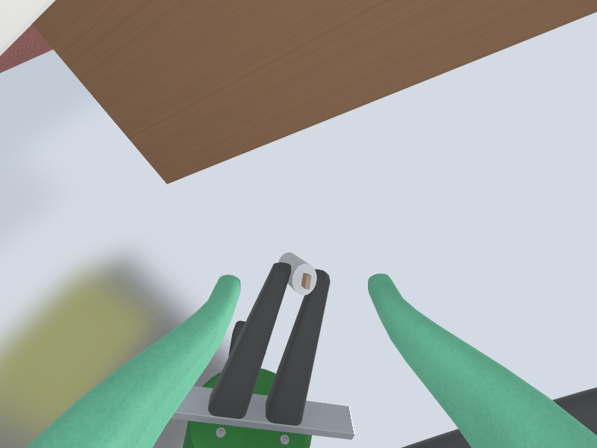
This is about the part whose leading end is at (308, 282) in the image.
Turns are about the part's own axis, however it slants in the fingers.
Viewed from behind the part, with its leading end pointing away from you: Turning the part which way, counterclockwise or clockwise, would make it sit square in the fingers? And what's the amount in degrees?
2° counterclockwise
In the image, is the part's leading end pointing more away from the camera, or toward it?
Toward
